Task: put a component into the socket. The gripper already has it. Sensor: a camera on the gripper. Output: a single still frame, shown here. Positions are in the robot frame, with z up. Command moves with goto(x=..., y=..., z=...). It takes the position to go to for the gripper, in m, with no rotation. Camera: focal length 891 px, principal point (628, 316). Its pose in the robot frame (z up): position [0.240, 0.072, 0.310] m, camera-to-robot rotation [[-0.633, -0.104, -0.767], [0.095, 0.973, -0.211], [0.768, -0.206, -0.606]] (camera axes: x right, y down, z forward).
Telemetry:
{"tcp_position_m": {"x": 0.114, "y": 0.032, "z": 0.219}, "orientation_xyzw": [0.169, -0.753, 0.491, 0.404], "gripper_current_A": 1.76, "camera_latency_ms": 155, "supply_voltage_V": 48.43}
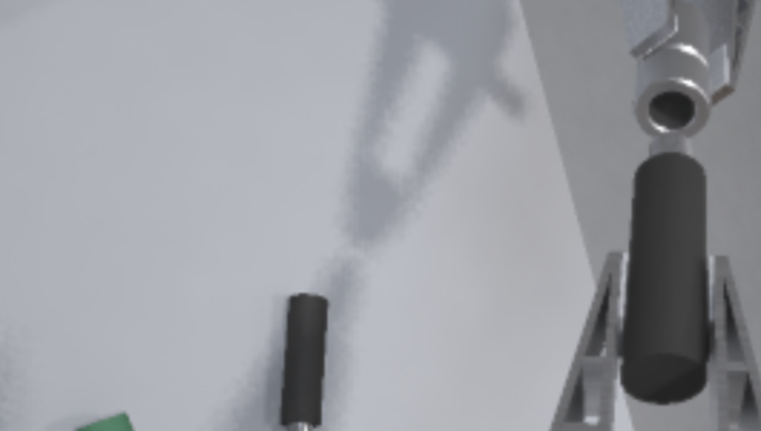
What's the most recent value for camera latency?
155 ms

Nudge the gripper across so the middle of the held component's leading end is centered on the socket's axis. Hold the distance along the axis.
goto(x=0.114, y=0.032, z=0.219)

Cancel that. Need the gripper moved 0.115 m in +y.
goto(x=0.114, y=0.147, z=0.219)
